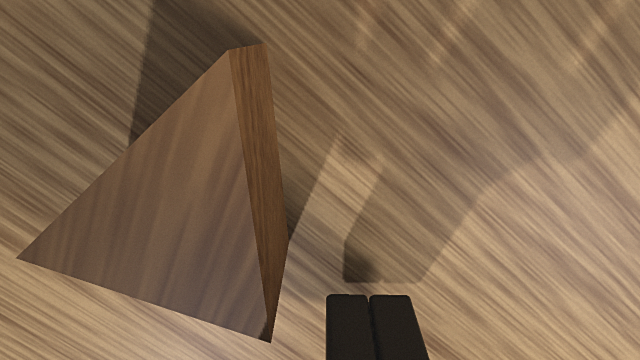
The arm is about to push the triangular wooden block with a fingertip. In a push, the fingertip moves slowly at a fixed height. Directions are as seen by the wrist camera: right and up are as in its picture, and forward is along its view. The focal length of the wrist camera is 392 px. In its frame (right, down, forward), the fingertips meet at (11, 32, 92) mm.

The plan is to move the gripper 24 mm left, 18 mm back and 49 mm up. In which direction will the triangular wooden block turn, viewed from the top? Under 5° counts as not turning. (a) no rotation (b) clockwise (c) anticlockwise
c
